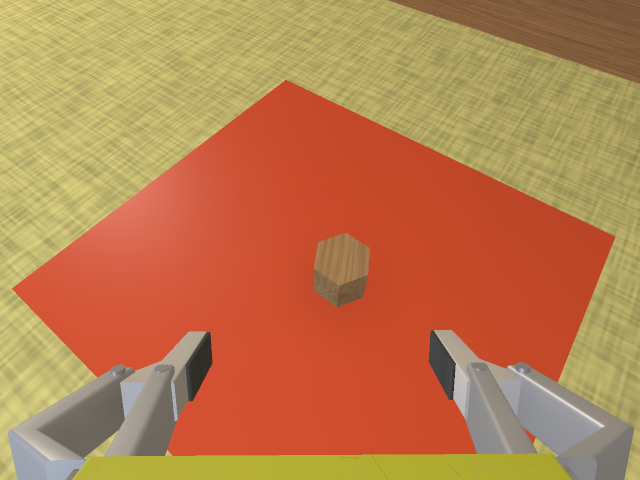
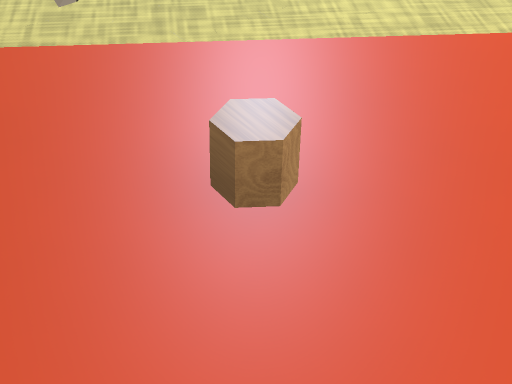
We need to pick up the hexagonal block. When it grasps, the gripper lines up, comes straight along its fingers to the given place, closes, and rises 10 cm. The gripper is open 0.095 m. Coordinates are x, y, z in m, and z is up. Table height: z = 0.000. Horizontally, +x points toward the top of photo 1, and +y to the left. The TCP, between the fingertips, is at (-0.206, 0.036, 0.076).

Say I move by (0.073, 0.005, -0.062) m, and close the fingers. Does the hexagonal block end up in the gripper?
Yes.
